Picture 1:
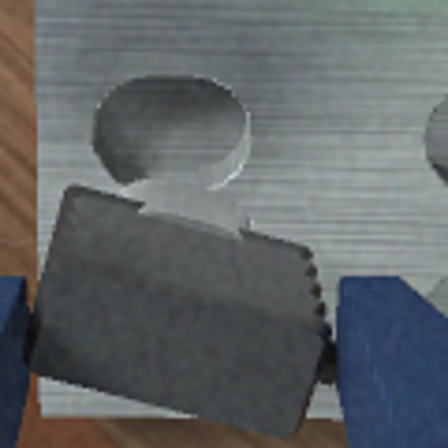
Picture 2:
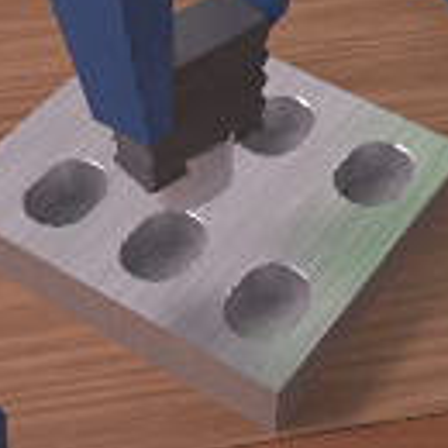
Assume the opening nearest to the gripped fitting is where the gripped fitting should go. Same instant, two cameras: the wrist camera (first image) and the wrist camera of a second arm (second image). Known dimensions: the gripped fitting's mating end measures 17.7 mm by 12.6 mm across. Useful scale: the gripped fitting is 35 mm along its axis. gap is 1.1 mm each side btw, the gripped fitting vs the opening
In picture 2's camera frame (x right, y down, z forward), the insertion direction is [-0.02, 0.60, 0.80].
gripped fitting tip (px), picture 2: [191, 181]
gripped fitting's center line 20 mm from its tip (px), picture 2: [189, 102]
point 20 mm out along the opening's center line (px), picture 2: [160, 176]
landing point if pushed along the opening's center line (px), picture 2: [191, 255]
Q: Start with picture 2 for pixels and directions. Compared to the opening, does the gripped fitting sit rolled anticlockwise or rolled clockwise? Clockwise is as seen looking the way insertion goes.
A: clockwise
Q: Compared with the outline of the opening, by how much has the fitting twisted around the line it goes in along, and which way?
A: Clockwise, 15°.
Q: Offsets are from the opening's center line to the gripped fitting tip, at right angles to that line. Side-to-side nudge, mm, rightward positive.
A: -5.6 mm
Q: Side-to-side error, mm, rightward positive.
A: 5.6 mm
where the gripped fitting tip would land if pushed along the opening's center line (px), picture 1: [178, 183]
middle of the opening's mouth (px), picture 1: [171, 134]
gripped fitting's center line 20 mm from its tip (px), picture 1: [176, 296]
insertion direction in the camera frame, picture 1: [0.00, -0.25, 0.97]
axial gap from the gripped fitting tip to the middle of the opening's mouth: 21.7 mm
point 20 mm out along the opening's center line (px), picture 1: [170, 177]
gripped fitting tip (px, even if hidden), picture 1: [177, 235]
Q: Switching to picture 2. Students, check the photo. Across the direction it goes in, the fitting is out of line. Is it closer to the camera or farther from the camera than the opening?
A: Closer
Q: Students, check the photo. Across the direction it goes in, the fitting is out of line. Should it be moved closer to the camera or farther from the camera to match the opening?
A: Farther
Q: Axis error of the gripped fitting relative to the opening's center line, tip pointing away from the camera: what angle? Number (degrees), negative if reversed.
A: 0
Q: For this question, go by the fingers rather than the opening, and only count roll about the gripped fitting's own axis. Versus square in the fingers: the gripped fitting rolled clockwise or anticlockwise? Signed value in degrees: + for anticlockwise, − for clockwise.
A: -16
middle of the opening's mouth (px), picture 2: [163, 244]
